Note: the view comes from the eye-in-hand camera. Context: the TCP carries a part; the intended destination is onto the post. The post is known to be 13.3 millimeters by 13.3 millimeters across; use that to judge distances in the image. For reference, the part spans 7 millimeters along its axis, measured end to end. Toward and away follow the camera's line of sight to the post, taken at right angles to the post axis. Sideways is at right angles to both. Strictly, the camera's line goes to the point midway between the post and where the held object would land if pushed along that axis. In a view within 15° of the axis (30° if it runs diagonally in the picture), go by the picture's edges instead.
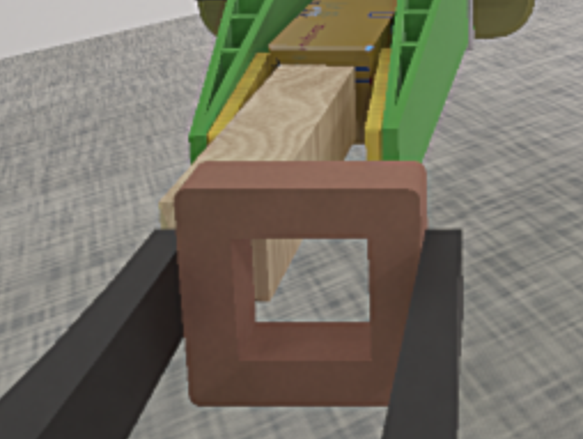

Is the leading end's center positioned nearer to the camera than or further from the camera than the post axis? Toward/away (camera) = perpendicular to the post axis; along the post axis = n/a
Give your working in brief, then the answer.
Leading end at (315, 265), post at (208, 262)
Gap along the axis ≈ 2.0 mm
Pushed straight on, it lands at (320, 255)
Its miss has a component of 59.7 px nearer to the camera
Scale that way ≈ 7.34 px/mm
Offset = 59.7 / 7.34 = 8.1 mm
So: Nearer
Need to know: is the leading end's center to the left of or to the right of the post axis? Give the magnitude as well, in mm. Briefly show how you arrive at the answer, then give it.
Leading end at (315, 265), post at (208, 262)
Gap along the axis ≈ 2.0 mm
Pushed straight on, it lands at (320, 255)
Its miss has a component of 93.9 px to the right
Scale that way ≈ 8.21 px/mm
Offset = 93.9 / 8.21 = 11.4 mm
So: 11.4 mm right
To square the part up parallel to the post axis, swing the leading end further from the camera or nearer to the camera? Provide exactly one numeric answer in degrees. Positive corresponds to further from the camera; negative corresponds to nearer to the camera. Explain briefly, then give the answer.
If it were straight, the part would be seen about 36° from end-on
It's seen about 35° from end-on
Its tail end leans 36 - 35 = 1° nearer to the camera, so its leading end points further from the camera
So: -1
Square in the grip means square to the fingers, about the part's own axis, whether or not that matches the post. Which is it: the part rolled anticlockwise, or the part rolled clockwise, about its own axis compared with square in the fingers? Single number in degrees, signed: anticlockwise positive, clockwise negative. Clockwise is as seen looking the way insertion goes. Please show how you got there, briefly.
Across its leading end, its midline runs from (203, 265) to (428, 265)
Square in the fingers, that would run from (203, 265) to (428, 265)
So it's rolled about 0°
So: 0
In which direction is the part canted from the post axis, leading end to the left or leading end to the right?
Left
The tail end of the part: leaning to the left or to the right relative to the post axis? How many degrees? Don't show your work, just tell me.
2° right
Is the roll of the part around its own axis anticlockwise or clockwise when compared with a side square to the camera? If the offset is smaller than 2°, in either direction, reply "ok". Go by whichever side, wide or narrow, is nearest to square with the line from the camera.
Anticlockwise
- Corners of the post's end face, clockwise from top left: (168, 226), (243, 228), (247, 297), (173, 295)
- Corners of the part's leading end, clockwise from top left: (195, 160), (426, 160), (430, 365), (210, 365)
